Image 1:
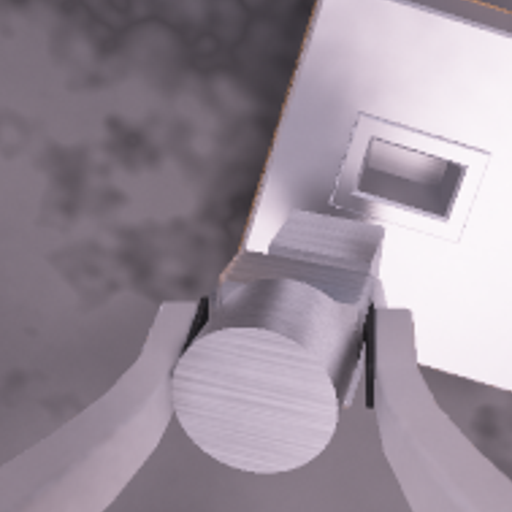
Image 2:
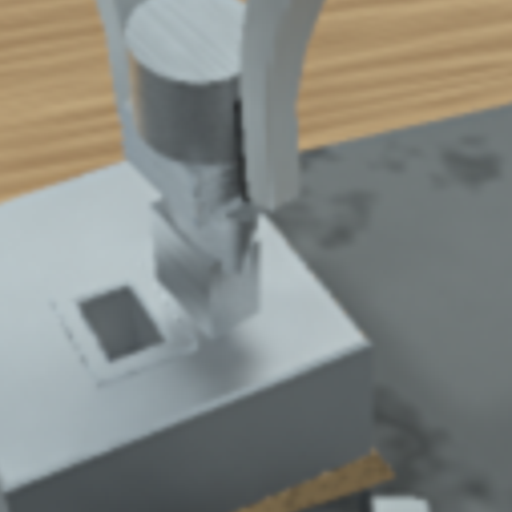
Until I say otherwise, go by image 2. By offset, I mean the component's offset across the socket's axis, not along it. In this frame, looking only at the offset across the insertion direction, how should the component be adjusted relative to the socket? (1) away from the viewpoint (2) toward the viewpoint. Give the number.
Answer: 1
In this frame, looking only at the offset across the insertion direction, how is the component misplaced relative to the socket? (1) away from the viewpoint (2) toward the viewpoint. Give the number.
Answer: 2
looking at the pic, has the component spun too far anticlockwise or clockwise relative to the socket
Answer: anticlockwise
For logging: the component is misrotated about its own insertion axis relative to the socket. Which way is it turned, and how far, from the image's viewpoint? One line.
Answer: counterclockwise 10 degrees
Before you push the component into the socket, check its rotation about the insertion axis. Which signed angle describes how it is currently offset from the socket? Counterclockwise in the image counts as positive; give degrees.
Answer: +10°
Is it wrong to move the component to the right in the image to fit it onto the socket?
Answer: Yes
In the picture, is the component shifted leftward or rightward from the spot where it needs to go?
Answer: It's shifted rightward.
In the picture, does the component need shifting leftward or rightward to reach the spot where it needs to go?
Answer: It needs shifting leftward.
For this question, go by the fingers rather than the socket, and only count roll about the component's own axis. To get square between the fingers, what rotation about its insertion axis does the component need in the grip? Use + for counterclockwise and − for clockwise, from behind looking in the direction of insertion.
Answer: 7°
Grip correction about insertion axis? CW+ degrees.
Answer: -7°
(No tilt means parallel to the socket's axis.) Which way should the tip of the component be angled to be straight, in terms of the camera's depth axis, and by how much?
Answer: Toward the camera, 9°
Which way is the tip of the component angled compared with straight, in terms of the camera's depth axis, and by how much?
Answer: Away from the camera, 9°
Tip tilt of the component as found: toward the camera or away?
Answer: As found, the tip is tilted 9° away from the camera.
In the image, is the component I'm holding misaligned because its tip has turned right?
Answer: No
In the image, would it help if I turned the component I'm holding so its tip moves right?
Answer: Yes
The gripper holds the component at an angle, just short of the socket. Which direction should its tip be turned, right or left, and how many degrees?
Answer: Right, 2 degrees
